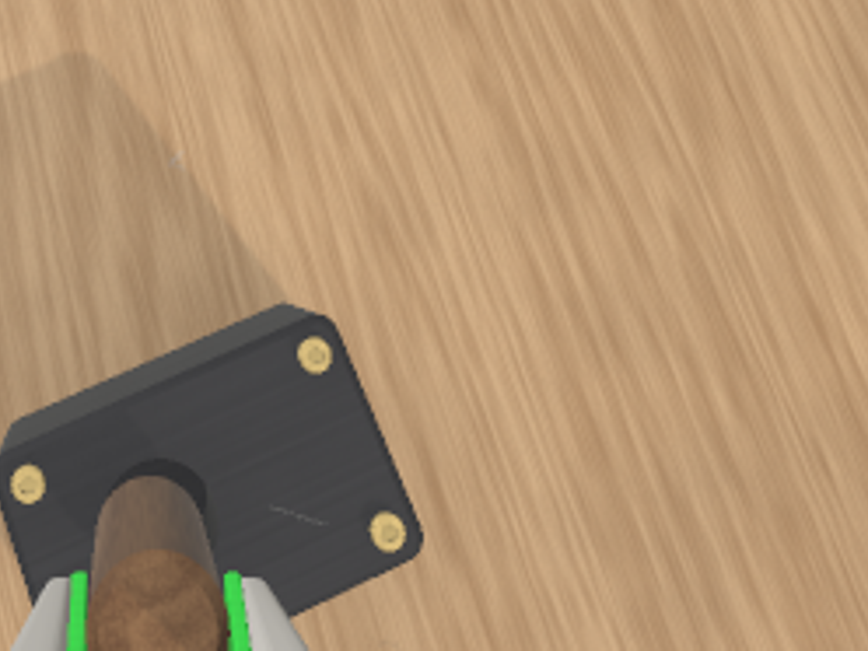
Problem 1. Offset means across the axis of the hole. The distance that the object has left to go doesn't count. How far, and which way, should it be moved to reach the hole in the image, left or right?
1.8 mm right
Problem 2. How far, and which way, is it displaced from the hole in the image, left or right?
1.8 mm left
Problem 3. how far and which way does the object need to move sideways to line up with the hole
1.8 mm right
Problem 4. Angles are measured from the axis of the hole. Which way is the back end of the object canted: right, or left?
It's canted left.
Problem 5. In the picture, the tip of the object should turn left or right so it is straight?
left
